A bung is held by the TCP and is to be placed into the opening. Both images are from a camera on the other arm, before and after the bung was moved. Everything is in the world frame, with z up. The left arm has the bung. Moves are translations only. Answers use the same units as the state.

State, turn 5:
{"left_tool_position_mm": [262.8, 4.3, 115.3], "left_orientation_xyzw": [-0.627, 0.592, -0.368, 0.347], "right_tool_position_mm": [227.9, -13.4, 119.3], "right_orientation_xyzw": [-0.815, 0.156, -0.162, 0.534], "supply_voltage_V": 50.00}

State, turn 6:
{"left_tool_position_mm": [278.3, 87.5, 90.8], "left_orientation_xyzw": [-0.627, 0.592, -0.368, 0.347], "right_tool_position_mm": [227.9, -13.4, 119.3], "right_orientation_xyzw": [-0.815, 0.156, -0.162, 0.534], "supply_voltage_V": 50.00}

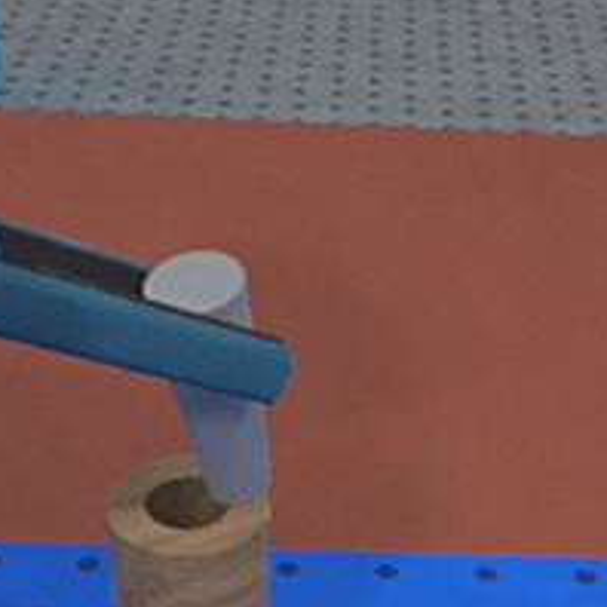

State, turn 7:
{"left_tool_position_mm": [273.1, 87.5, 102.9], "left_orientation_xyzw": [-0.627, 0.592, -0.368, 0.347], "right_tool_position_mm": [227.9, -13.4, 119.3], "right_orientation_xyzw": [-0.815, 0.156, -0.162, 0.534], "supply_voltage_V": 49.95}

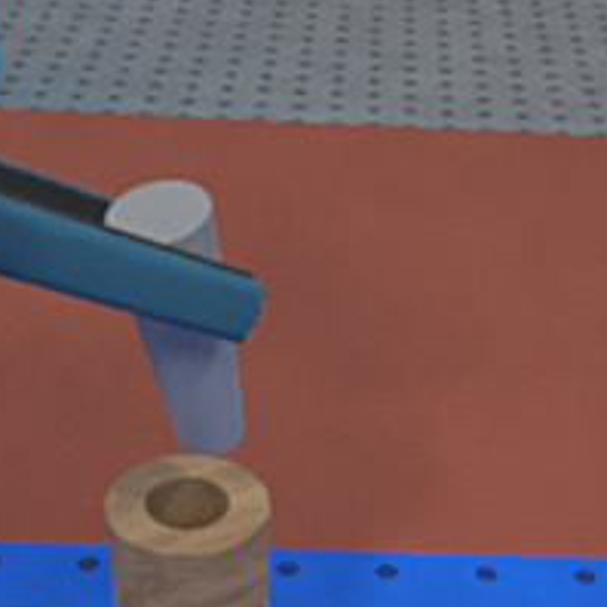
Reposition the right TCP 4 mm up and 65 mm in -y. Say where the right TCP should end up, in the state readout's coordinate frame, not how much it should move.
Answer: [227.9, -78.4, 123.3]
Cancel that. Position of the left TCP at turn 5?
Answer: [262.8, 4.3, 115.3]
